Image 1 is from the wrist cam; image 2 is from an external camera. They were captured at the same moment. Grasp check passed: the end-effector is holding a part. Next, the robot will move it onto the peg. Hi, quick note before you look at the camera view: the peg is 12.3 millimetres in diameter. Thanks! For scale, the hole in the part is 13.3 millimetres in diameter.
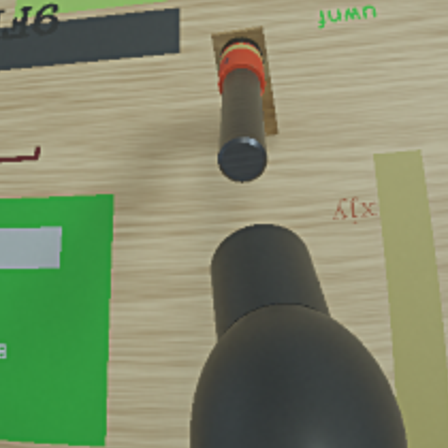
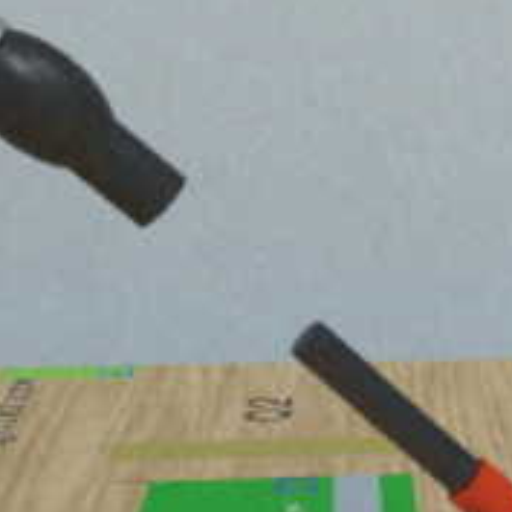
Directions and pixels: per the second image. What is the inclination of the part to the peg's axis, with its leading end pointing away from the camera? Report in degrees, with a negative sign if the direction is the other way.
5
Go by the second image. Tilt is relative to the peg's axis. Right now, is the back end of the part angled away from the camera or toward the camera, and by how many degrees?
Toward the camera, 5 degrees
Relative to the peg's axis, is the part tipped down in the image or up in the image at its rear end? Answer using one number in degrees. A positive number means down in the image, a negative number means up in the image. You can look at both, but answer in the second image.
2
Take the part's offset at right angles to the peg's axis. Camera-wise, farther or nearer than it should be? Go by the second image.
Nearer
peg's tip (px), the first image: x=242, y=161
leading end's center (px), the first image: x=260, y=266
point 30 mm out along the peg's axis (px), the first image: x=242, y=218
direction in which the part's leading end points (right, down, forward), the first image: [0.00, -0.27, 0.96]
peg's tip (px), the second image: x=304, y=335
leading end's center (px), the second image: x=163, y=202
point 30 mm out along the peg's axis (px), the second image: x=224, y=265
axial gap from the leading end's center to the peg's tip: 53.9 mm
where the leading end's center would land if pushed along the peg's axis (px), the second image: x=311, y=332
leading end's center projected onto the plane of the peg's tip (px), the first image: x=255, y=150
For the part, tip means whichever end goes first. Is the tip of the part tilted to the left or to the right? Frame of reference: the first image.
The tip is tilted to the left.
